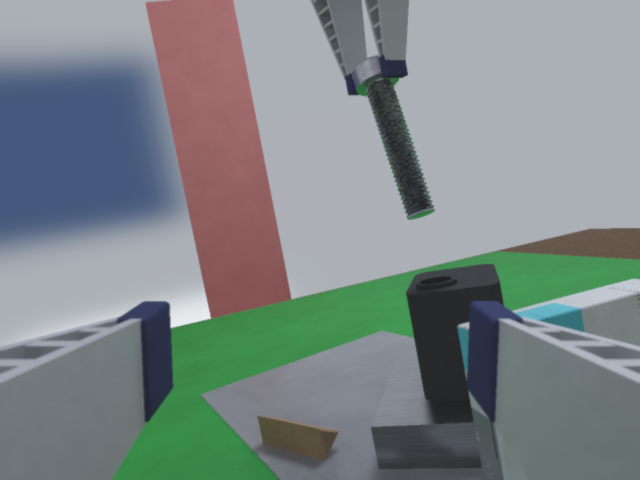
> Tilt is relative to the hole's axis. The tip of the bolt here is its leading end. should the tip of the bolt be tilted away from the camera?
yes
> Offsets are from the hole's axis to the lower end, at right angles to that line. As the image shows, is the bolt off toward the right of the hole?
No
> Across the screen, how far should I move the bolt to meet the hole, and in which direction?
1.7 mm to the right
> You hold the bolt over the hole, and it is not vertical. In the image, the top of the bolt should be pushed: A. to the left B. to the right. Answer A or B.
B
